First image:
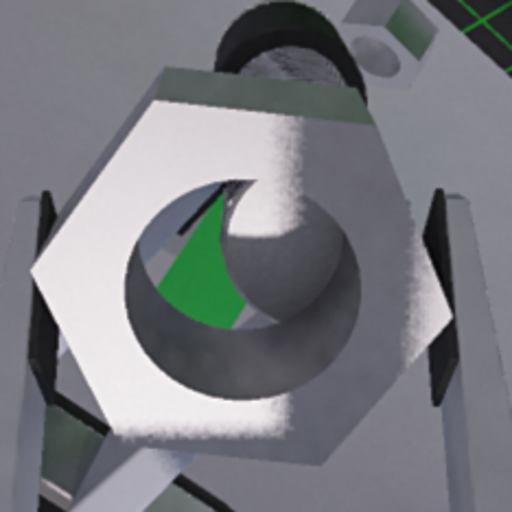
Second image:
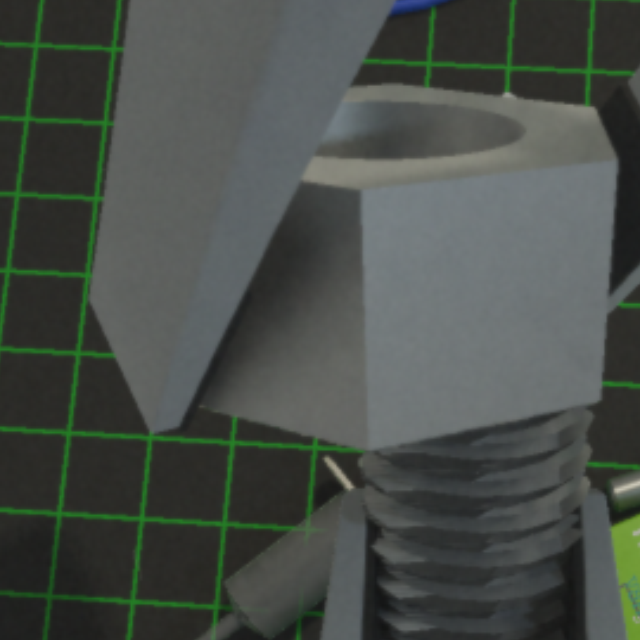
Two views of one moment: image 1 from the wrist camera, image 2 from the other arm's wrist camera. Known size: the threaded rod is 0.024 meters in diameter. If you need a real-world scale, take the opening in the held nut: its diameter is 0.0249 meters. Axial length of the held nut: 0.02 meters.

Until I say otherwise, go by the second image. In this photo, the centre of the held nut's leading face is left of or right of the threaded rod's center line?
left

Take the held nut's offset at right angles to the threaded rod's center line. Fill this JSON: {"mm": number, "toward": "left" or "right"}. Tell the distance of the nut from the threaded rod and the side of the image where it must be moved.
{"mm": 8, "toward": "right"}

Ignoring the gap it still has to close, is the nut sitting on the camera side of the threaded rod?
Yes

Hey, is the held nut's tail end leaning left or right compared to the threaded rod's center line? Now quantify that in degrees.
right, 1°
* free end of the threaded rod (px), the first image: (316, 245)
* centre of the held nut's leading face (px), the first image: (240, 234)
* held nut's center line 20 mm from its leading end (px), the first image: (242, 292)
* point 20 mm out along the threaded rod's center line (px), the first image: (328, 302)
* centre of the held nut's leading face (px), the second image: (385, 355)
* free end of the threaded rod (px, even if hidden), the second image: (474, 344)
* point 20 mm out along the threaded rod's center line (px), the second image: (474, 128)
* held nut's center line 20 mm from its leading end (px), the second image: (381, 132)
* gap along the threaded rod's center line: 1 mm
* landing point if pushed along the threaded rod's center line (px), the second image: (385, 360)
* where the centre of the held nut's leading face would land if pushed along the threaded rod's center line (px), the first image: (240, 233)

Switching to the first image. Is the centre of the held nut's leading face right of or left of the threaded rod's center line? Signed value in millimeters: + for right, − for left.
-9
